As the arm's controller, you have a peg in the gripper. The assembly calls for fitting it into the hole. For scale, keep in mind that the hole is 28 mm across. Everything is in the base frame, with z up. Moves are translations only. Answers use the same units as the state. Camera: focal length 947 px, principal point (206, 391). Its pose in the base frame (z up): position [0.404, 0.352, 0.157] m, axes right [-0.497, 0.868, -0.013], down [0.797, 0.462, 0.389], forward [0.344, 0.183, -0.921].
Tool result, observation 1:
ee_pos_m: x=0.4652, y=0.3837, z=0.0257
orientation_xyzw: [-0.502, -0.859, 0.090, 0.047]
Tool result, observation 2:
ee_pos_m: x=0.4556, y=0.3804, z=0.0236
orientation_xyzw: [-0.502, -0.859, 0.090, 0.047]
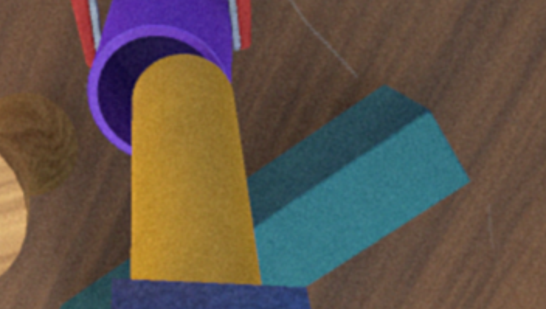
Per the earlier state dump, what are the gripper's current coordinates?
x=0.4556, y=0.3804, z=0.0236

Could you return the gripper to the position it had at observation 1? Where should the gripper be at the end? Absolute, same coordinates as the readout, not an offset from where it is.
x=0.4652, y=0.3837, z=0.0257

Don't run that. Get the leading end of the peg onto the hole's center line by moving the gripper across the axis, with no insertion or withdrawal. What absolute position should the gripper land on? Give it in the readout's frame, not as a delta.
x=0.4580, y=0.3753, z=0.0236

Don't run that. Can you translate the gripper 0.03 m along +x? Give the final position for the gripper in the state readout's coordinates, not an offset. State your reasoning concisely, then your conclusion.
Now at x=0.4556, y=0.3804, z=0.0236
Move by x=0.0300, y=0.0000, z=0.0000
x: 0.4556 + 0.0300 = 0.4856
y: 0.3804 + 0.0000 = 0.3804
z: 0.0236 + 0.0000 = 0.0236
Answer: x=0.4856, y=0.3804, z=0.0236
